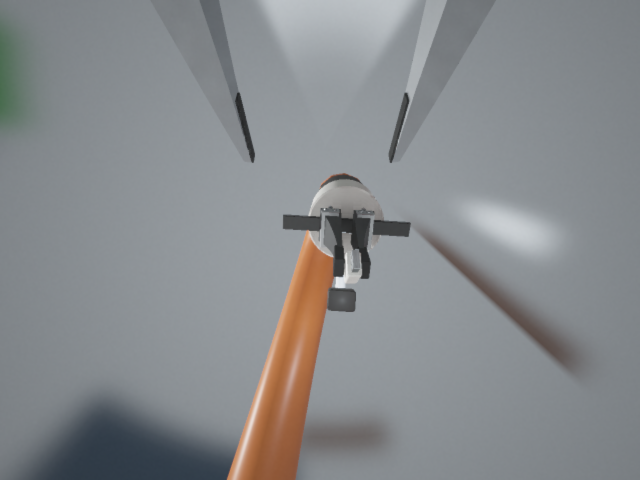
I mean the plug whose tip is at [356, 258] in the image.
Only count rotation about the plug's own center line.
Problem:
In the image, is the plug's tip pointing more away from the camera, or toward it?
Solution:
toward

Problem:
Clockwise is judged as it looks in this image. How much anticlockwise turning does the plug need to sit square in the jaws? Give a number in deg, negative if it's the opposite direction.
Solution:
-6

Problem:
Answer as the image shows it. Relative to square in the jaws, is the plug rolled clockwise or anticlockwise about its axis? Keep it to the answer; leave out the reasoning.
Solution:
anticlockwise
